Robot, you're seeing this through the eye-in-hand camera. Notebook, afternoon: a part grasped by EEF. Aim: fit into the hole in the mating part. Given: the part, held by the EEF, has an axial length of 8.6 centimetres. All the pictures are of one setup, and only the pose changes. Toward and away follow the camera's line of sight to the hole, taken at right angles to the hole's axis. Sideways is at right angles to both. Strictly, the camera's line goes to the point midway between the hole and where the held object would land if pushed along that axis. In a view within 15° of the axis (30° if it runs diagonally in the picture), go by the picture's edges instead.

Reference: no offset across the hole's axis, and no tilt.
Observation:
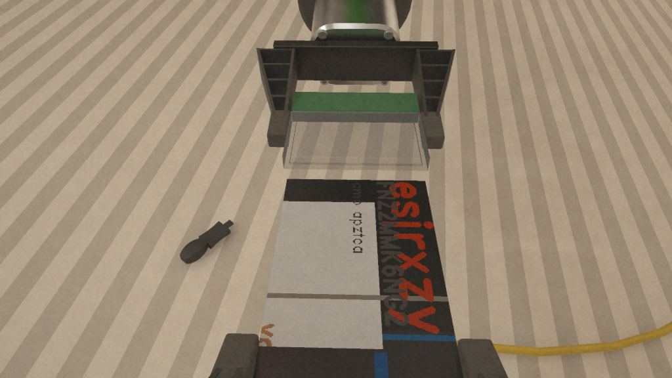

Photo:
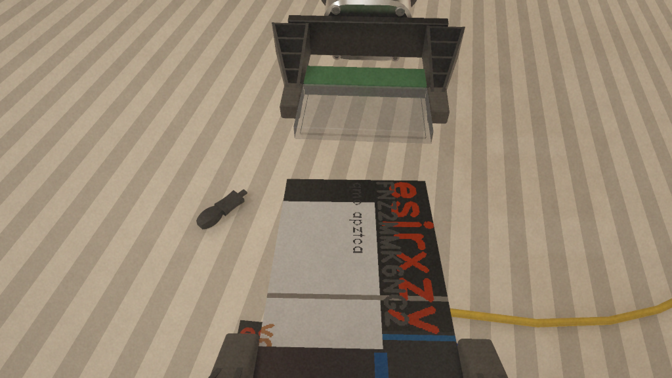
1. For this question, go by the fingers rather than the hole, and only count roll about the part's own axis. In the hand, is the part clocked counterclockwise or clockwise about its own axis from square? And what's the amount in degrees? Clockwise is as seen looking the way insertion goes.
0°

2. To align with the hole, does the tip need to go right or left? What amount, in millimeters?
2 mm right

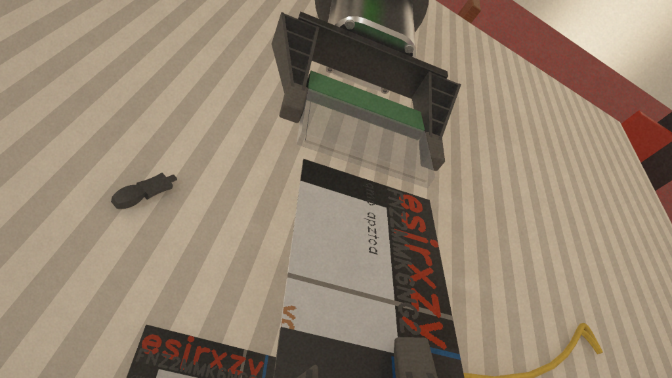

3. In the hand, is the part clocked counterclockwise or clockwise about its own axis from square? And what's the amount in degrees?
22° clockwise

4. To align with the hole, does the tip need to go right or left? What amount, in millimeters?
0 mm

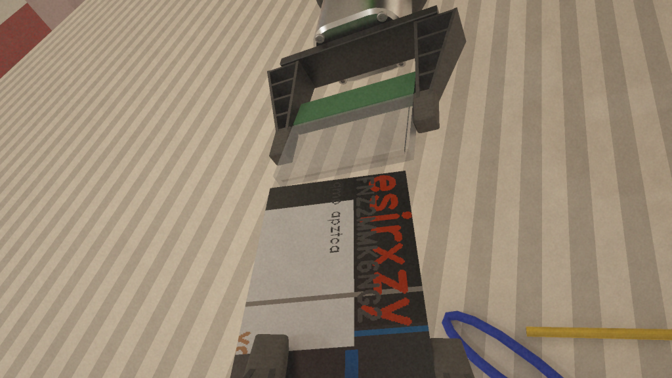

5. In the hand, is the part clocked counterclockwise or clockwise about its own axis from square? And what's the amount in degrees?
11° counterclockwise

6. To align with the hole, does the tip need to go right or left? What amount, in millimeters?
0 mm

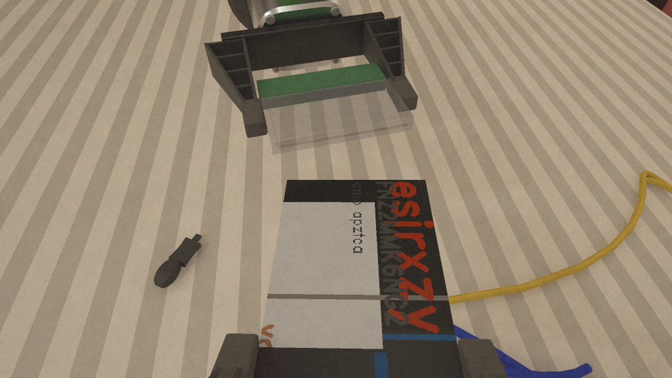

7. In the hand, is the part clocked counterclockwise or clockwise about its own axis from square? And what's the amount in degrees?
1° counterclockwise

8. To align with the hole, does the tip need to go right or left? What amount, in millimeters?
3 mm right

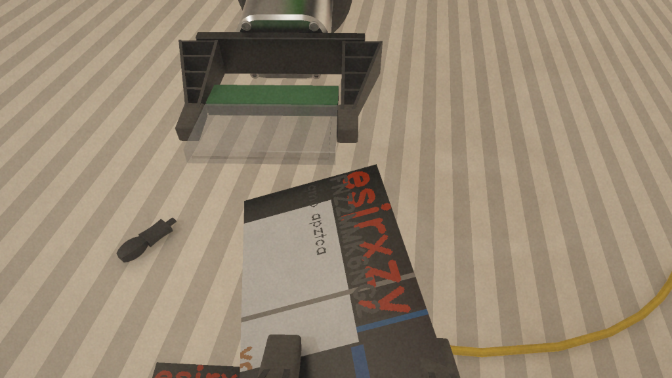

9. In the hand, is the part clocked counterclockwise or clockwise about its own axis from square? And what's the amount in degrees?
13° counterclockwise

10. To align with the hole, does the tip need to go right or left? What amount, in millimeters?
21 mm left

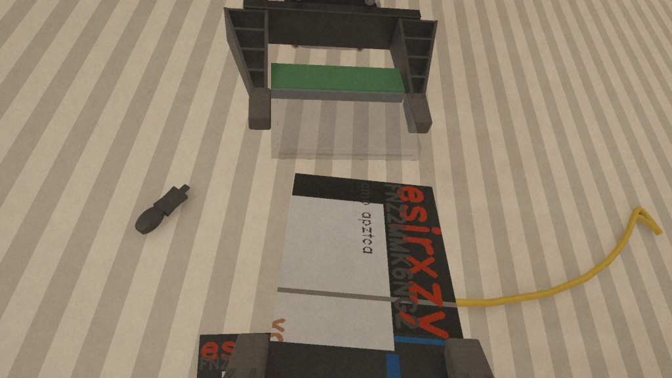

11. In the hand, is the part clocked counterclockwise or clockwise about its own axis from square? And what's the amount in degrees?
6° clockwise

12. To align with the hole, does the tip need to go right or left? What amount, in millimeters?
5 mm left

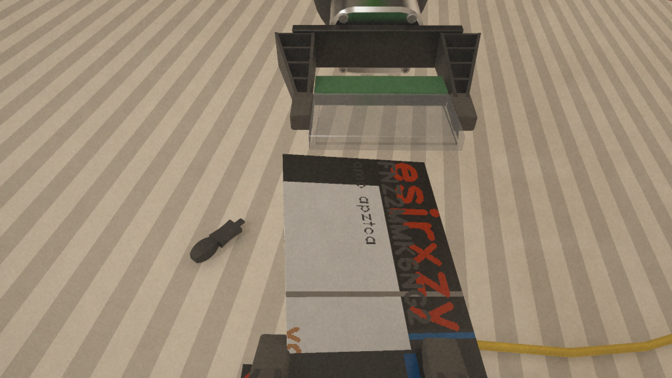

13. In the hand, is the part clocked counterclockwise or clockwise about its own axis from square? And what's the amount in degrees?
11° clockwise

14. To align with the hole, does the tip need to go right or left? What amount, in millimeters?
12 mm right
